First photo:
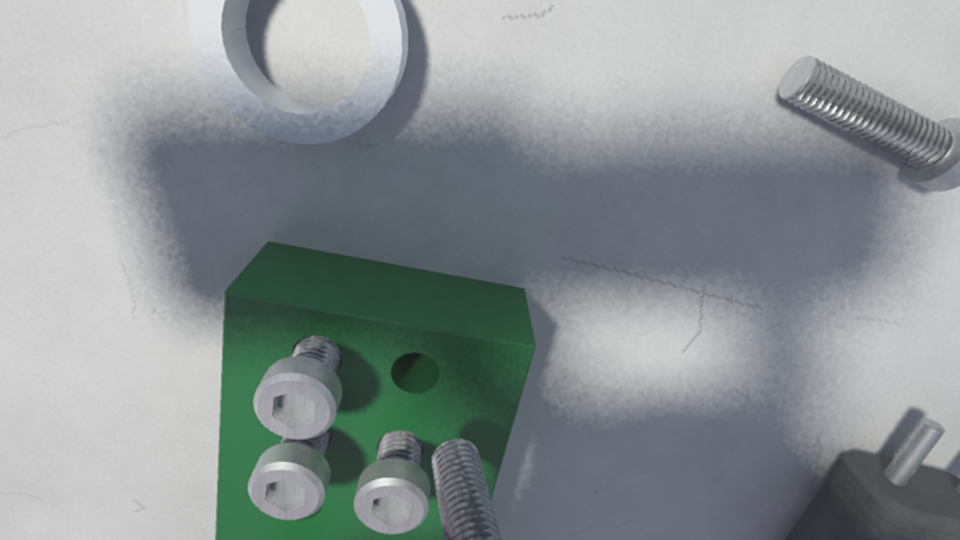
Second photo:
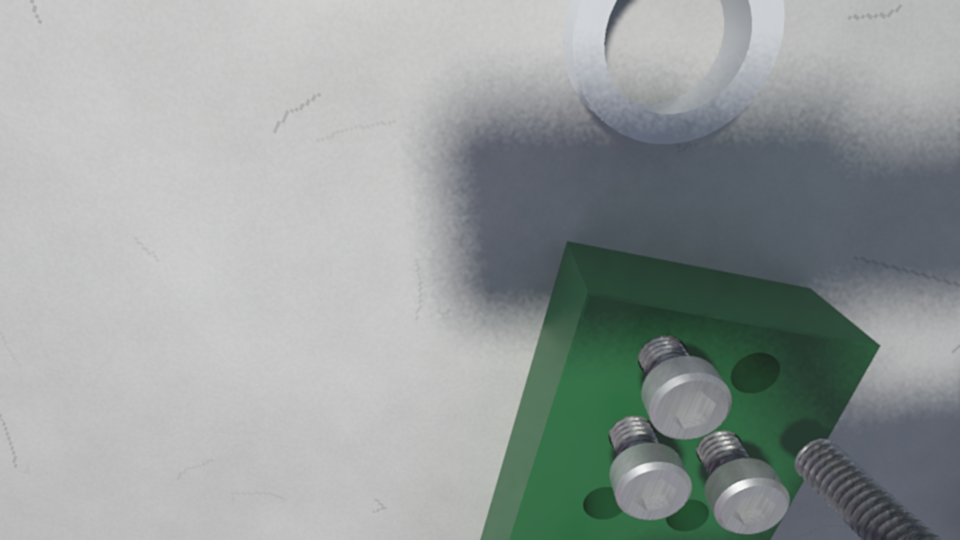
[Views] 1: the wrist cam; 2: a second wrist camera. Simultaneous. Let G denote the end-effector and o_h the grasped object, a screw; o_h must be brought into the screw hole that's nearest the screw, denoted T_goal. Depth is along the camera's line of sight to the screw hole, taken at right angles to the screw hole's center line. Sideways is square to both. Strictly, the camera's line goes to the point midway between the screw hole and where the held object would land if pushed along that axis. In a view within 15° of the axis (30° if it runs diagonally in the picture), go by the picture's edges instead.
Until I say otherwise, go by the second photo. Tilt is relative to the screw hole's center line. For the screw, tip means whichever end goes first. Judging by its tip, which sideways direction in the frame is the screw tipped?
Left
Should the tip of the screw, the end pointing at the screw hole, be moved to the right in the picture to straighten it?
Yes
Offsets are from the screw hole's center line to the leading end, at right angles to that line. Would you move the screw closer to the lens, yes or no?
Yes
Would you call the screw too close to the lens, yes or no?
No
